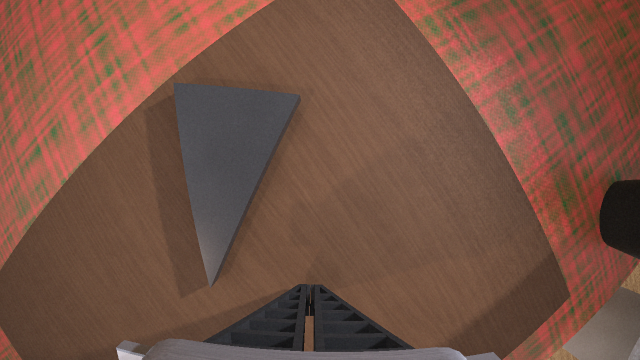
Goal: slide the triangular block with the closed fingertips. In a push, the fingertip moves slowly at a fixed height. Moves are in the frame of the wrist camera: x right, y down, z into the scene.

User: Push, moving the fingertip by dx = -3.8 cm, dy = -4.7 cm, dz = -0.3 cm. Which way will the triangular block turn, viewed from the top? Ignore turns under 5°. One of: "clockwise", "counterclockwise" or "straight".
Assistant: clockwise
